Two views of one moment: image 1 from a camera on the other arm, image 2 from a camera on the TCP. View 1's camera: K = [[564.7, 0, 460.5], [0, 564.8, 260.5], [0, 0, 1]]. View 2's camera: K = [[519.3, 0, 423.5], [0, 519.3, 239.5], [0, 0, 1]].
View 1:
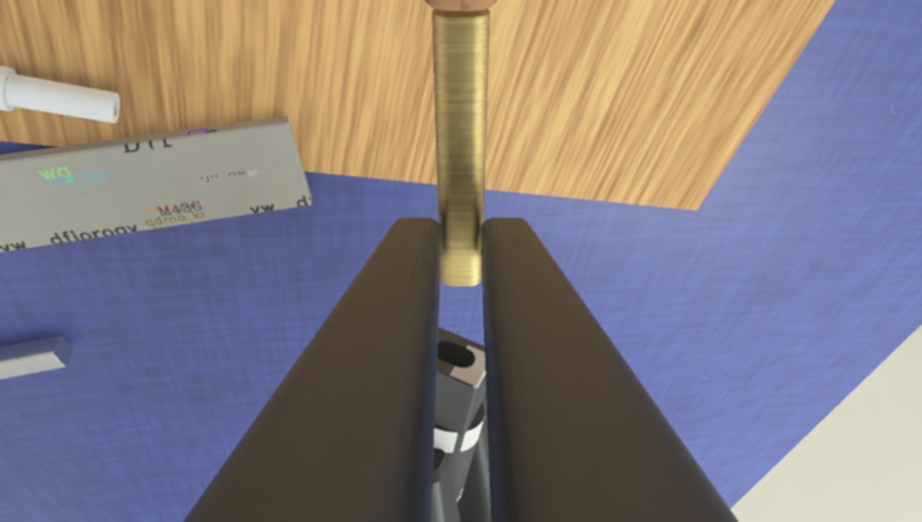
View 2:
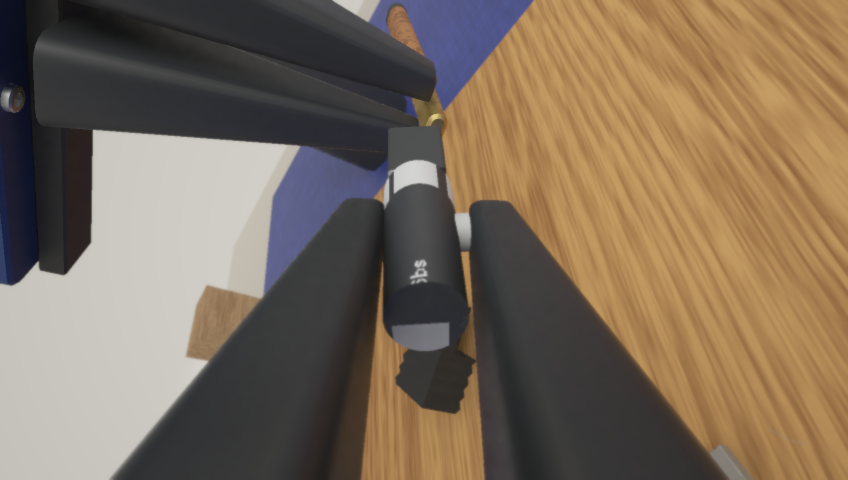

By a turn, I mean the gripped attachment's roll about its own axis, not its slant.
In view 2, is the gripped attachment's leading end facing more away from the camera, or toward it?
away

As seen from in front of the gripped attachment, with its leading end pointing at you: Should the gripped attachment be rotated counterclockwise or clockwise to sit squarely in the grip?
counterclockwise

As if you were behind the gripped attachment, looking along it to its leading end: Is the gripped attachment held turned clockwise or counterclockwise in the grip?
counterclockwise

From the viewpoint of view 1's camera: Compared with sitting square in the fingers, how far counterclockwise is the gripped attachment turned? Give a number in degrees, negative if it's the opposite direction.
-2
